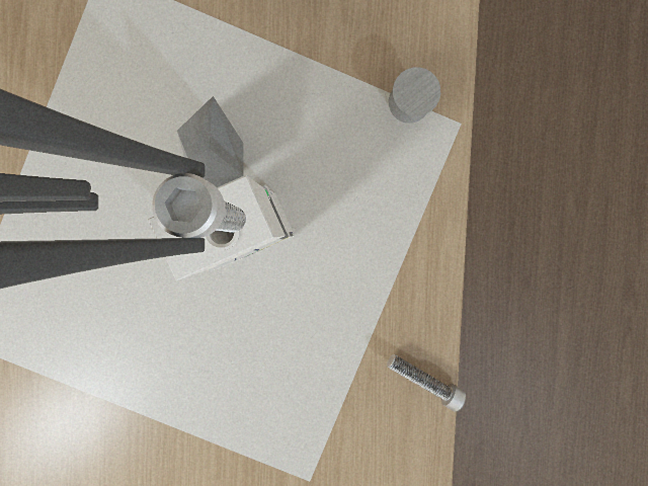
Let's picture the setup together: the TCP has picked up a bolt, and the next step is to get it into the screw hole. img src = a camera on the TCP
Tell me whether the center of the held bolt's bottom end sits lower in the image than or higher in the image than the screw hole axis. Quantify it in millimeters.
Higher, 7.6 mm
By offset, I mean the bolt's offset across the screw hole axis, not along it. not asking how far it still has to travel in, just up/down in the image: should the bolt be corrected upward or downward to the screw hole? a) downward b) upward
a
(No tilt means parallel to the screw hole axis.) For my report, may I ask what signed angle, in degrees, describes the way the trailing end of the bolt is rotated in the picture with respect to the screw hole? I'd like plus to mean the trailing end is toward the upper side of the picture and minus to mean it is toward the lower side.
+2°
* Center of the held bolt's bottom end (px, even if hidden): (233, 219)
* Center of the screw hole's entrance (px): (220, 231)
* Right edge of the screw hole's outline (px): (233, 231)
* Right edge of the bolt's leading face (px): (245, 219)
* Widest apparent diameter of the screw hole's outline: 26 px
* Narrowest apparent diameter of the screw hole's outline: 25 px
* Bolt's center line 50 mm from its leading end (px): (209, 212)
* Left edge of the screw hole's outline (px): (207, 231)
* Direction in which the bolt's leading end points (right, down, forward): [-0.01, 0.00, 1.00]
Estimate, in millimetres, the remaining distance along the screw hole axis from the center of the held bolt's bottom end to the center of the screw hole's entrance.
Unclear when looking along the axis: about 10 to 37 mm. A look from the side would settle it.
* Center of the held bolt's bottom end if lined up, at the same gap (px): (212, 232)
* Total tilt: 2°
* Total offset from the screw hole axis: 14.8 mm
